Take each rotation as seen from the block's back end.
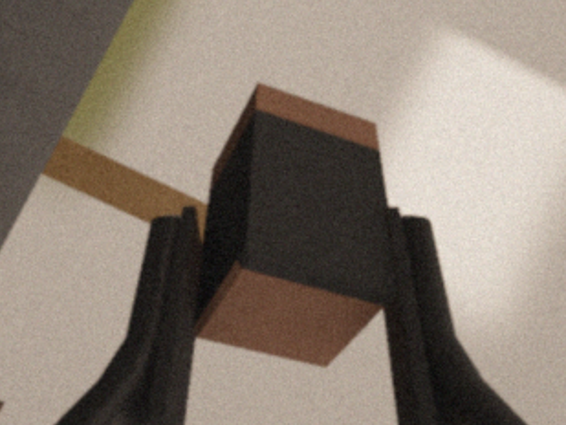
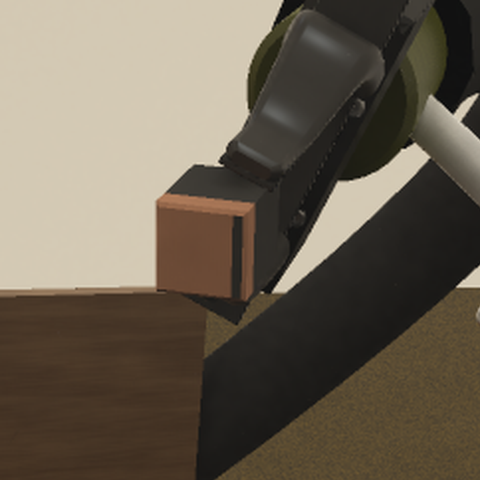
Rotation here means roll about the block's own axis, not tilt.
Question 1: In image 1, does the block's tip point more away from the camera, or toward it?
Away
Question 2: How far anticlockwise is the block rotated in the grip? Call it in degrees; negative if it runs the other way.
-24
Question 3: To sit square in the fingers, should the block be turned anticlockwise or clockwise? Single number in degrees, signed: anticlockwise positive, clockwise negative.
24
